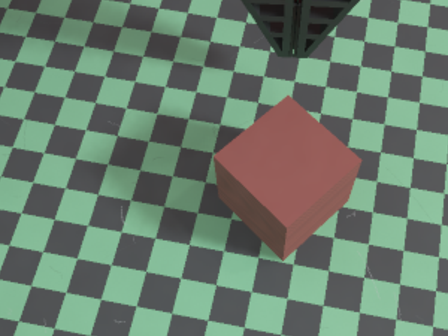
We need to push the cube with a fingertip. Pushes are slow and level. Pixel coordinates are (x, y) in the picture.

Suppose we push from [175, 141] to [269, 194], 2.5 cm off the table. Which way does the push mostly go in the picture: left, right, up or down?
right

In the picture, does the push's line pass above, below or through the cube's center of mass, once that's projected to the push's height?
Below it

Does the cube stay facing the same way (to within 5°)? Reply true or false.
false
